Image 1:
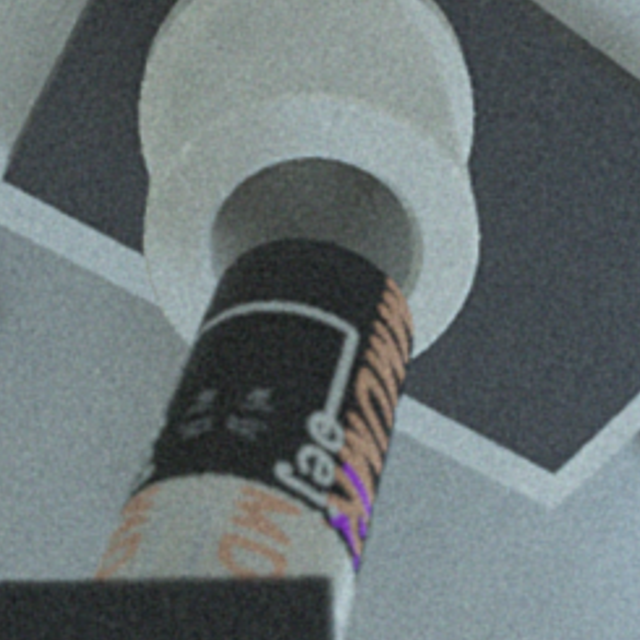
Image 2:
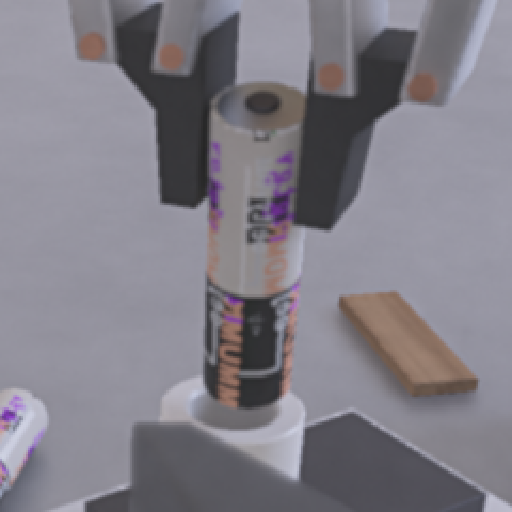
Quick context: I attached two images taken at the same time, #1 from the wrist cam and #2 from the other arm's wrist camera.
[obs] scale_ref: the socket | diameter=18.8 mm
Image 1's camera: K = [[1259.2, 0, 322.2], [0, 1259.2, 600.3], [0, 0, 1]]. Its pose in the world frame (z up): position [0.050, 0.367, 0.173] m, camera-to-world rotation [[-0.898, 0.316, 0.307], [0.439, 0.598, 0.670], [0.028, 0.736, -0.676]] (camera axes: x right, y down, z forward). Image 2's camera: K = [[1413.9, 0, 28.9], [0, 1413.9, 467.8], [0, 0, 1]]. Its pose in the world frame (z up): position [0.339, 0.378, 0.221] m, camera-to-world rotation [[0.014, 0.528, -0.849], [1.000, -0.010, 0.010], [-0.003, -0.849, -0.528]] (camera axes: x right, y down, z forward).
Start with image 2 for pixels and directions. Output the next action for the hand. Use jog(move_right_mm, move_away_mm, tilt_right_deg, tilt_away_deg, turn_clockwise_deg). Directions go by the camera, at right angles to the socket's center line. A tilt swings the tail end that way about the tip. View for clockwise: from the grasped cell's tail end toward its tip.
jog(-2.4, 0.7, 1, 13, 0)
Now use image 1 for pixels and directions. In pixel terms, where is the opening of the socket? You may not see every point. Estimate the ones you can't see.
(311, 257)
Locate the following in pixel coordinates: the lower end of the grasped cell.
(313, 324)
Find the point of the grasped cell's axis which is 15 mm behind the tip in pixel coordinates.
(276, 437)
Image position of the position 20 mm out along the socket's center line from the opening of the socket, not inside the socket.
(317, 395)
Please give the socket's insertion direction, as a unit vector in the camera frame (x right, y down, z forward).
[-0.03, -0.74, 0.68]
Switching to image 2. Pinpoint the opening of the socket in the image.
(232, 406)
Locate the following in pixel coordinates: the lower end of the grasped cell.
(246, 381)
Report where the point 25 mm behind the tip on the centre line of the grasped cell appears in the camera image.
(252, 285)
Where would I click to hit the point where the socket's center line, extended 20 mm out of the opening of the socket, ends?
(239, 322)
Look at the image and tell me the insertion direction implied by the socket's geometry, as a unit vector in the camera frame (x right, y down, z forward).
[0.00, 0.85, 0.53]
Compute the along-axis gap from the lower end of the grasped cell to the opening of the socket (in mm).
7
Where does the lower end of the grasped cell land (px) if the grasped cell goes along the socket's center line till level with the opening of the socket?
(244, 409)
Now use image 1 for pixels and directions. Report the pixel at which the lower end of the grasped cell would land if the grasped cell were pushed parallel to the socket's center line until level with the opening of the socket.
(311, 281)
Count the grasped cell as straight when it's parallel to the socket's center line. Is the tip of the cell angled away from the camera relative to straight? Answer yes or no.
no
